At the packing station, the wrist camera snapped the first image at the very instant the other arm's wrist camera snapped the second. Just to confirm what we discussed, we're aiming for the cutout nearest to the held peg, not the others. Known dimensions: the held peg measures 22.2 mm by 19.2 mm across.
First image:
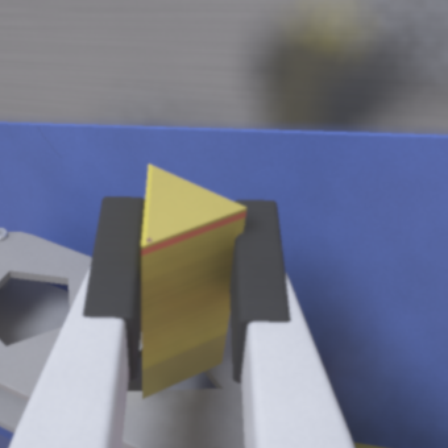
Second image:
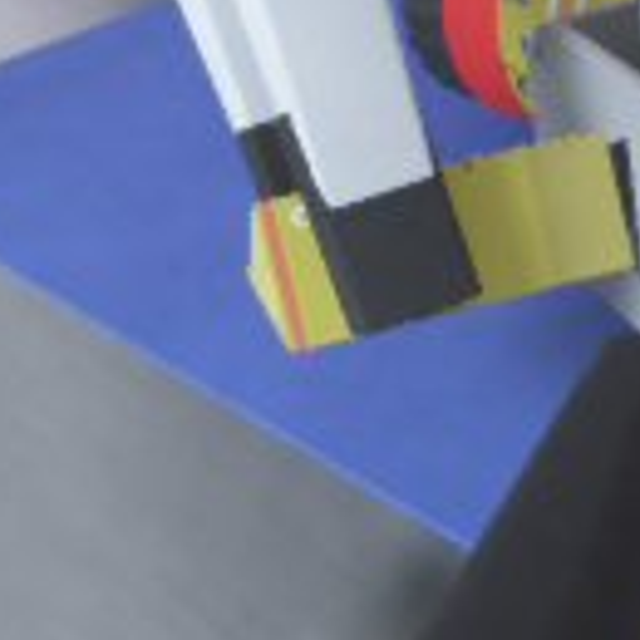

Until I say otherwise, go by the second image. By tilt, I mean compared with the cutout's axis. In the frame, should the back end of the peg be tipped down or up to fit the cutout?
down
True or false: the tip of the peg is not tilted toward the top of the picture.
True
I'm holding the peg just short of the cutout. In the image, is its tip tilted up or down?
Down
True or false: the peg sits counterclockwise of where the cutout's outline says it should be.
True.
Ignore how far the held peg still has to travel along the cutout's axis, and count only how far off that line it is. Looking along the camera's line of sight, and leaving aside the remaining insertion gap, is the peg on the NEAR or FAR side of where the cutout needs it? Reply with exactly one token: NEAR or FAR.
FAR
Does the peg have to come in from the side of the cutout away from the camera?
Yes
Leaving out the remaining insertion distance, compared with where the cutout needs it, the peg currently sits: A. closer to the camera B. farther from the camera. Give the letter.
B
